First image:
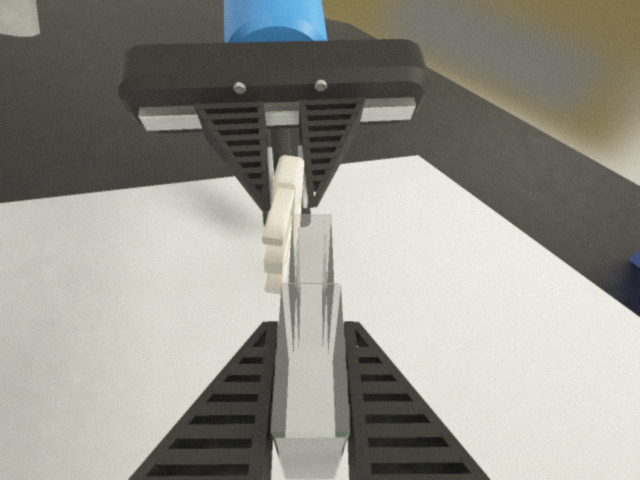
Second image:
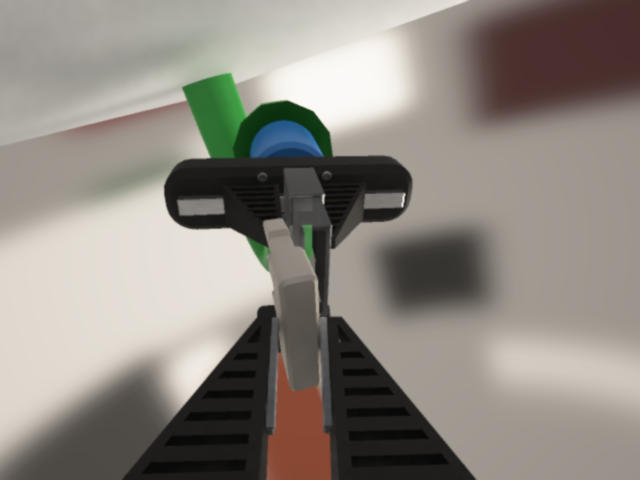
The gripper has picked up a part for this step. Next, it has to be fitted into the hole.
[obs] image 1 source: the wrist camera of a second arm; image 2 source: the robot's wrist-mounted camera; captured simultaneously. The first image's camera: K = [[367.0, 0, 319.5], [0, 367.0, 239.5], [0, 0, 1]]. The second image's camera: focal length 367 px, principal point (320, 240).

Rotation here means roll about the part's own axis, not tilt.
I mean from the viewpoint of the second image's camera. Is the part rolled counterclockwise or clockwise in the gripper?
Counterclockwise
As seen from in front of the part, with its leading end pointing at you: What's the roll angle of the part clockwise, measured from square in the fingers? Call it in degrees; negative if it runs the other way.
3.7
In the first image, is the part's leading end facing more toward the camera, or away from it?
Toward
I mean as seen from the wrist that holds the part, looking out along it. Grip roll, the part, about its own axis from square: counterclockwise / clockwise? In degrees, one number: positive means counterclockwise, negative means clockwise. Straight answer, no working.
3.7
